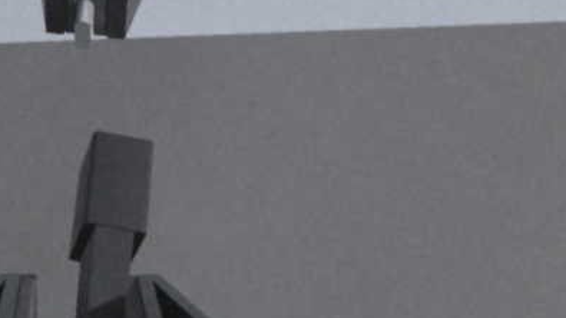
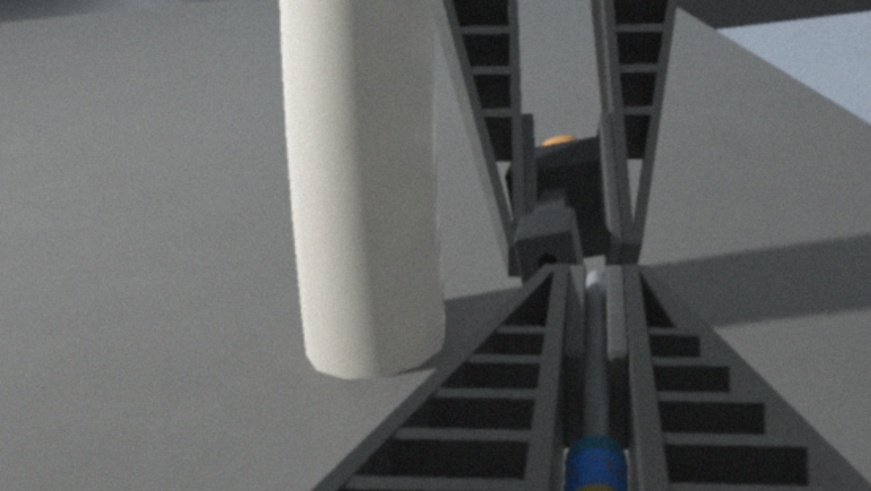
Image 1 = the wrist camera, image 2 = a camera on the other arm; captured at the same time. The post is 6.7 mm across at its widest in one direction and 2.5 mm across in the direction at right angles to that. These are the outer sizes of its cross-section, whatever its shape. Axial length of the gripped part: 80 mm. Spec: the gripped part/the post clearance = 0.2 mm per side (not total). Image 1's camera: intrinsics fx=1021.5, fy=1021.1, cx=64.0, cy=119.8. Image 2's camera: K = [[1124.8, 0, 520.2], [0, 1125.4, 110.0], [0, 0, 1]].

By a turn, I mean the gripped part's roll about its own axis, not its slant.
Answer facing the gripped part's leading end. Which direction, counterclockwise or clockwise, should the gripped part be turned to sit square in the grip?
Clockwise
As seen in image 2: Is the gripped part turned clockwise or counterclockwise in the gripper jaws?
Counterclockwise
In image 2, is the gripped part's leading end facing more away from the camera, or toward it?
Toward
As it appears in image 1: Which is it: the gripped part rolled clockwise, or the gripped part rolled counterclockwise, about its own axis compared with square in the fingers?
Clockwise
